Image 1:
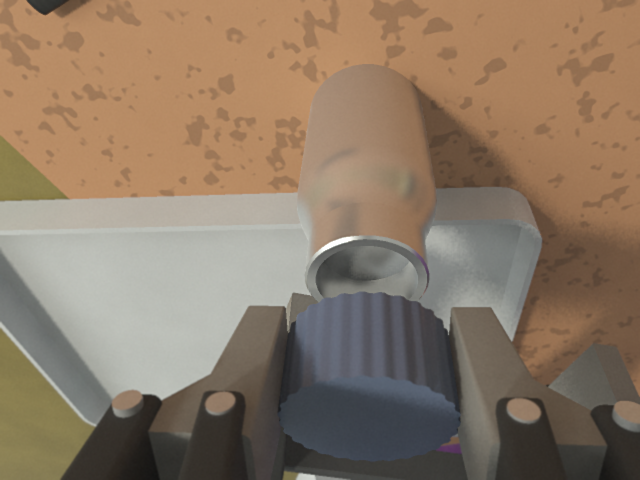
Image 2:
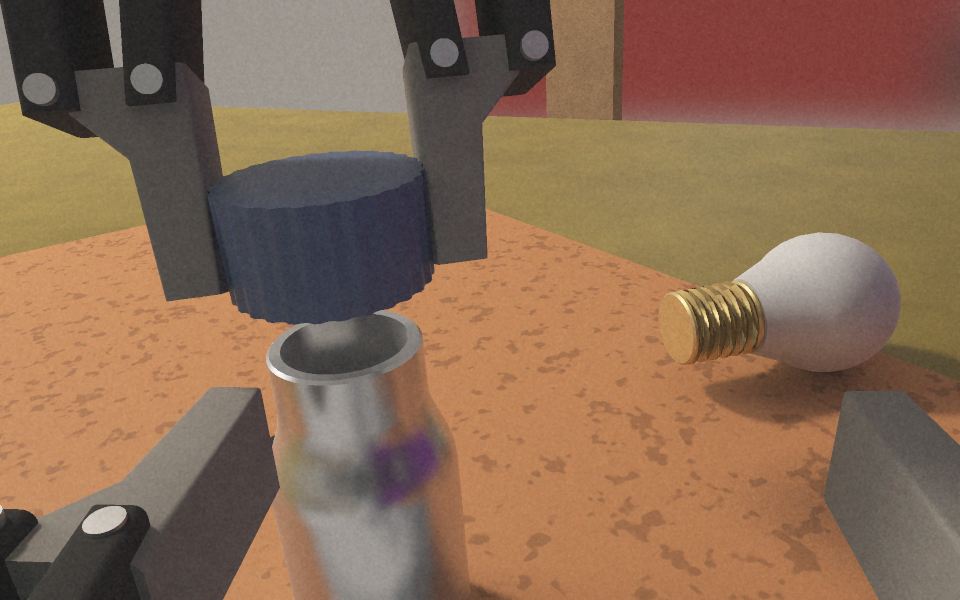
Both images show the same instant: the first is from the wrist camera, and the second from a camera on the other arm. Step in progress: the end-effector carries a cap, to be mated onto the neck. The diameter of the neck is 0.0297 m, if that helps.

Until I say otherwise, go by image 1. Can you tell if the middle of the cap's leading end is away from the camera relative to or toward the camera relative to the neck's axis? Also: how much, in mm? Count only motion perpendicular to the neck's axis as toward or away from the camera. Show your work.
Image 1: leading end at (367,343), neck at (366,282)
Image 2: leading end at (334,279), neck at (344,341)
Let g be the gap along the axis, d the offset away from image 1's camera, and s the offset to the right in image 1
s ≈ 0.1 mm
In image 1 it looks 13.5 mm out along the axis: 0.75 g + 0.66 d = 13.5
In image 2 it looks 11.2 mm out along the axis: 0.89 g - 0.45 d - 0.02 s = 11.2
Solving: g = 14.6 mm, d = 3.9 mm
Answer: away, 3.9 mm

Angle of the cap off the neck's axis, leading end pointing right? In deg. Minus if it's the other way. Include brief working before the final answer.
Leading end at (367,343)
10 mm back along its center line: (367,383)
If it were straight, that would be at (367,383)
The difference has a component of 0.0 px right
At about 4.81 px/mm, that's 0.0 / 4.81 = 0.0 mm
Its back end leans asin(0.0 / 10) = 0° that way
Answer: 0
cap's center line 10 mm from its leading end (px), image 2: (326,225)
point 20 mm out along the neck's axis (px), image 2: (329,243)
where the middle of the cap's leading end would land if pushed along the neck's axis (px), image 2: (346,350)
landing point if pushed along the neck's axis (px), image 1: (366,292)
